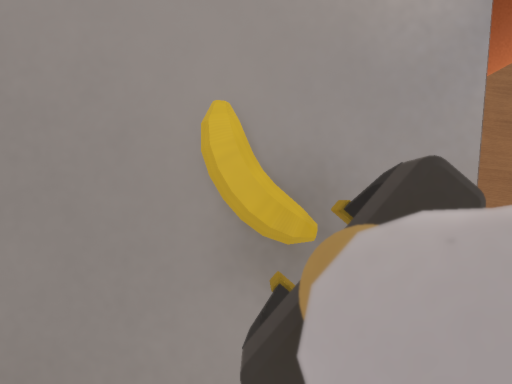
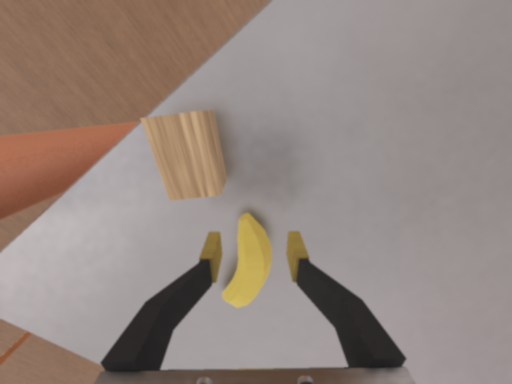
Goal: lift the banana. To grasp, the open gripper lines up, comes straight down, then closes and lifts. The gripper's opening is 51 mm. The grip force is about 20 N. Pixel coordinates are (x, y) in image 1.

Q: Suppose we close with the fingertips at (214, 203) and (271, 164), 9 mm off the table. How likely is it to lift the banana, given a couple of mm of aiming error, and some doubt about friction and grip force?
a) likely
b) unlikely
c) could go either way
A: a
